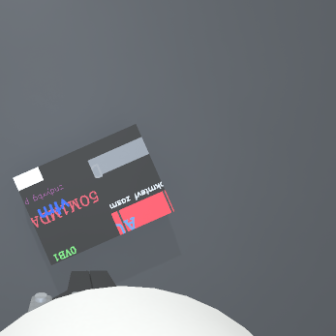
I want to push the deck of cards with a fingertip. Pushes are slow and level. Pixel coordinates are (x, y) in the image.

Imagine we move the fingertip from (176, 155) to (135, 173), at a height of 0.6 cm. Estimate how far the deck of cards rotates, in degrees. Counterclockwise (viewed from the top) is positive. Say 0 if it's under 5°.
0

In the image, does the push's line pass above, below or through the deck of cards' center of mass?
Through it

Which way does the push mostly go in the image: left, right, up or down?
left
